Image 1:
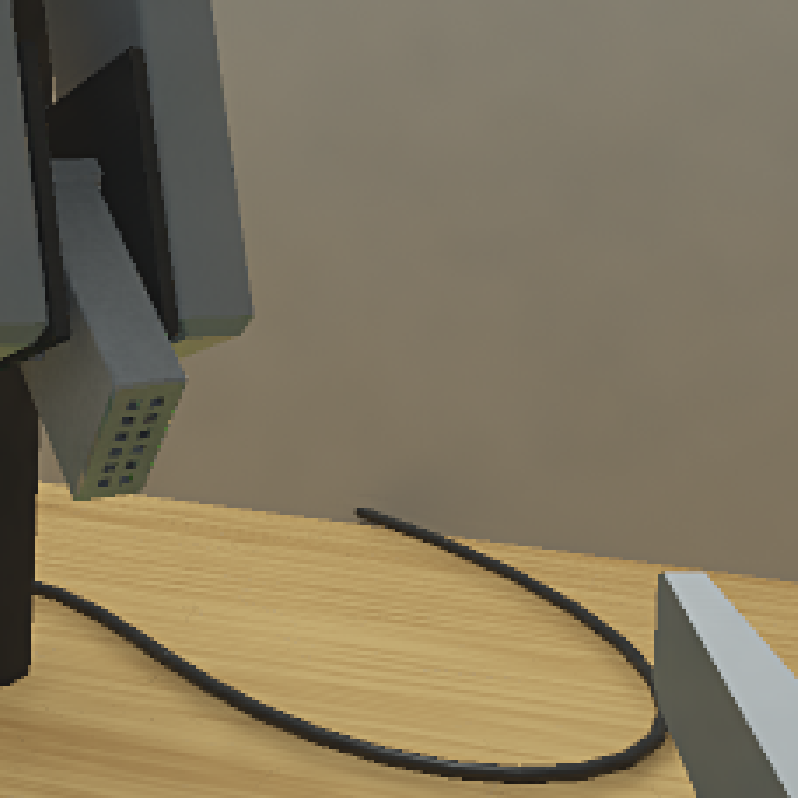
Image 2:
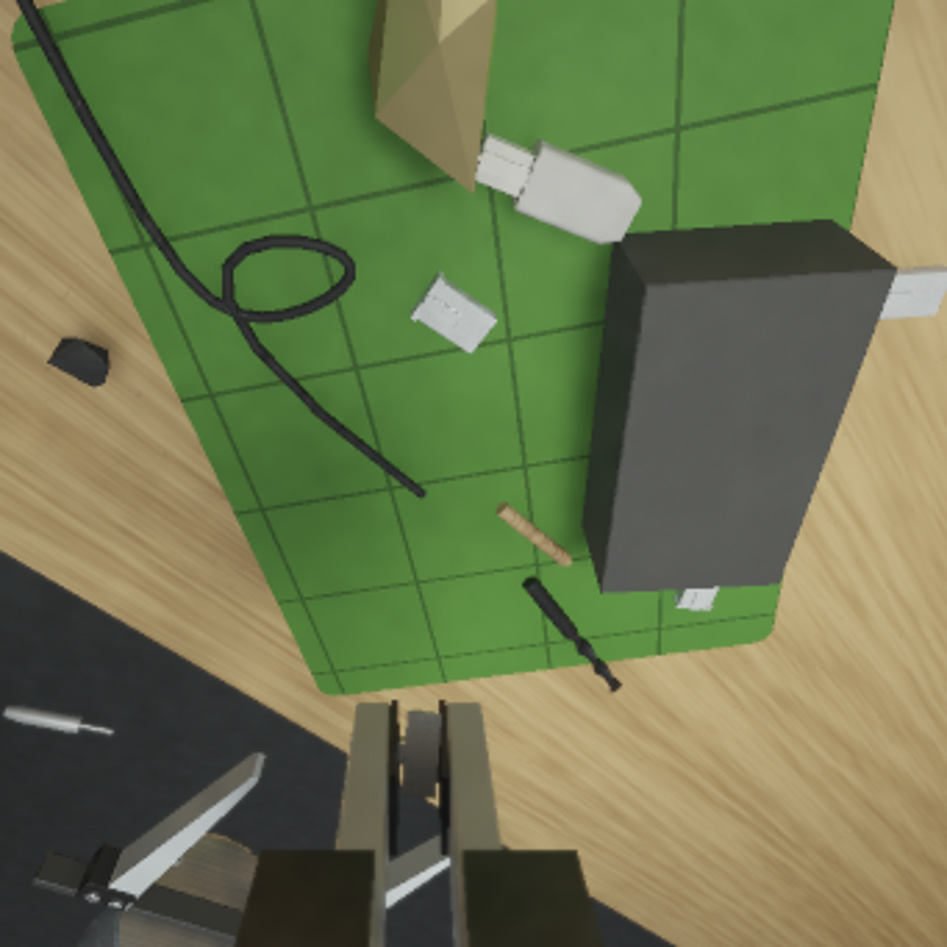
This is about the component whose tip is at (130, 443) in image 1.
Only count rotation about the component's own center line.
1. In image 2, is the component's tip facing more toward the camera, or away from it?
away
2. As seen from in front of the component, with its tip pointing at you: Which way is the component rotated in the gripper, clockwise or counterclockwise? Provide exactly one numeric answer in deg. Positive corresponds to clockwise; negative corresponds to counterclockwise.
-5
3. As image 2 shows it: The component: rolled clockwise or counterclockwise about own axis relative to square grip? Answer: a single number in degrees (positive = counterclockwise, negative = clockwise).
-5
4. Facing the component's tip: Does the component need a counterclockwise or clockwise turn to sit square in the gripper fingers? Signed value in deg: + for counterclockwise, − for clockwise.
-5
